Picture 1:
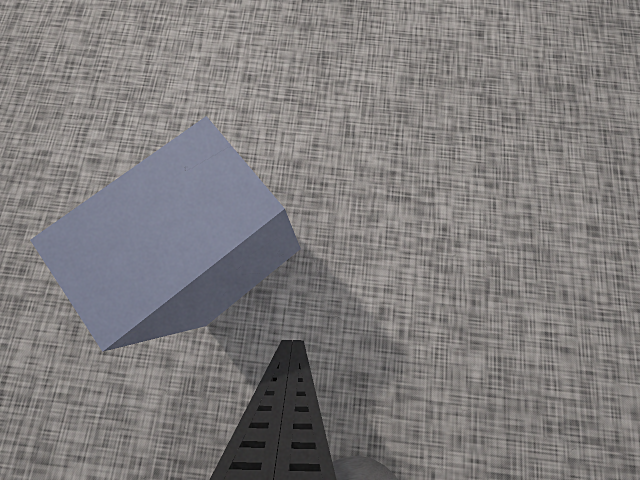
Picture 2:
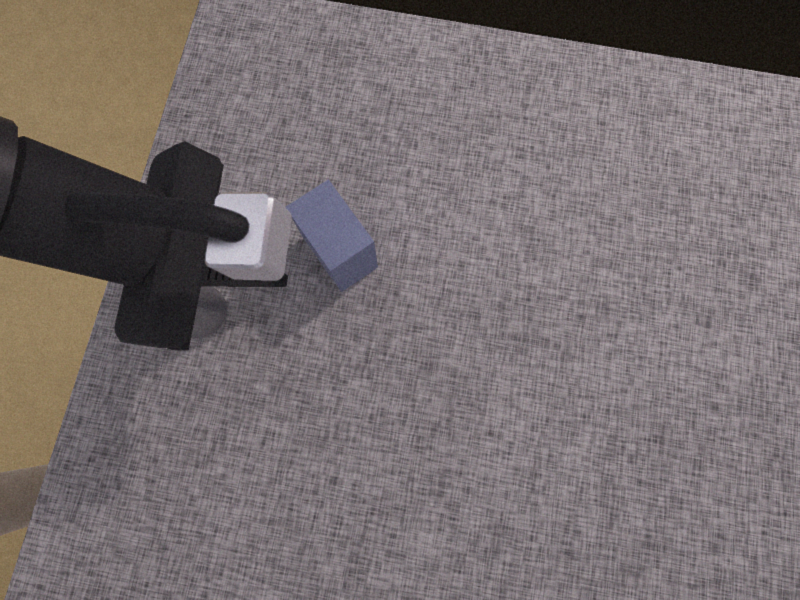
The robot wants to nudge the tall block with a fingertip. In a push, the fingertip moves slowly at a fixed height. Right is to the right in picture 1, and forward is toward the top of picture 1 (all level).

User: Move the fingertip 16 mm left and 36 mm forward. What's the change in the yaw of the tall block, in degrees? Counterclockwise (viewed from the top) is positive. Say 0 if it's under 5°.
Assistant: 19

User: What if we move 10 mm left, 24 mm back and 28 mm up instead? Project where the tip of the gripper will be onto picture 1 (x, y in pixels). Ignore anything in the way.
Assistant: [243, 456]

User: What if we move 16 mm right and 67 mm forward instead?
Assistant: [333, 179]

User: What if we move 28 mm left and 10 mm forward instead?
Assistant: [221, 319]
